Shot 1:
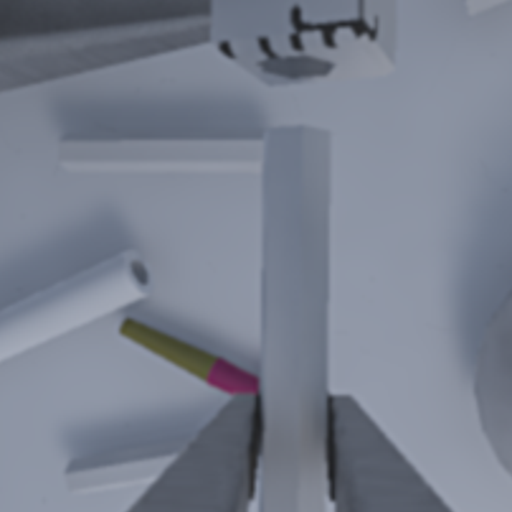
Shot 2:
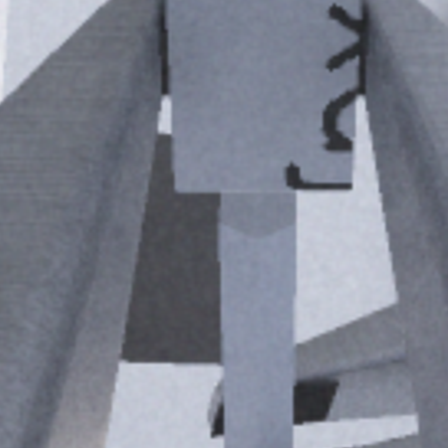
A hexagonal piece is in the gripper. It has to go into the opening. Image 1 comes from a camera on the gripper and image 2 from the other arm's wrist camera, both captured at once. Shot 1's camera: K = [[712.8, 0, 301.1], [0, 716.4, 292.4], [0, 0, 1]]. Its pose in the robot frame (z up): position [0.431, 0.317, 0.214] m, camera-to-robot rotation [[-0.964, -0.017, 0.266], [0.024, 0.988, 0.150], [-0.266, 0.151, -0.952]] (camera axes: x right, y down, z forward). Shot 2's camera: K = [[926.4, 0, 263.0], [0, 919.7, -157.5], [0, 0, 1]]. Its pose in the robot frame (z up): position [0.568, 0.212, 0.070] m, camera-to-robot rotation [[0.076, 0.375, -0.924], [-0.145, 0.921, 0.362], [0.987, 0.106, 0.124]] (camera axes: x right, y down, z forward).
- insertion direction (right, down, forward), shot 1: [0.01, -1.00, -0.01]
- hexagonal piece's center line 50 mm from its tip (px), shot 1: [292, 420]
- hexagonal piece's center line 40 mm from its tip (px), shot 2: [258, 399]
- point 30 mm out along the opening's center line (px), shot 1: [295, 241]
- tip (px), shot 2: [258, 206]
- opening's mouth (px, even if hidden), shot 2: [261, 142]

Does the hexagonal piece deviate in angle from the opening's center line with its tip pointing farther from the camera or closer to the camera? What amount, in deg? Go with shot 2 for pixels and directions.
0°
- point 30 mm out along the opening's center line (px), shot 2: [261, 301]
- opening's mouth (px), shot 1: [297, 67]
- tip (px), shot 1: [296, 133]
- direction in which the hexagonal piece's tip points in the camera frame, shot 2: [0.00, -0.93, -0.38]
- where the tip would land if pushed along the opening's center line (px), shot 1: [297, 68]
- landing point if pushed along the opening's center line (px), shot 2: [257, 143]

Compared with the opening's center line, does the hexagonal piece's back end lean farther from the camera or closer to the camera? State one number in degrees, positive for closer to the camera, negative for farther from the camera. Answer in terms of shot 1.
0

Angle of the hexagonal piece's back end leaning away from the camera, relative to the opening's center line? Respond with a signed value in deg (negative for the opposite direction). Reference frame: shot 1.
0
